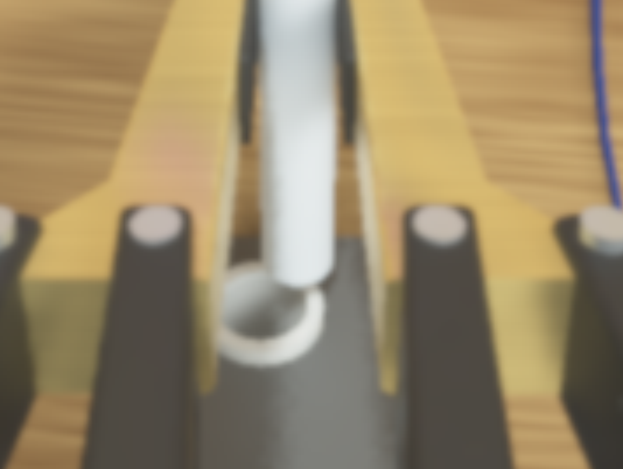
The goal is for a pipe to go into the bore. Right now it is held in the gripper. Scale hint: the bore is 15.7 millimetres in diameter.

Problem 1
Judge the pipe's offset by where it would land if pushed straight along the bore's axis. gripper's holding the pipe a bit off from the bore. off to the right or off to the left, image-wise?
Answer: to the right
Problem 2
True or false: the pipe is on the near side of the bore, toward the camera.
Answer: False
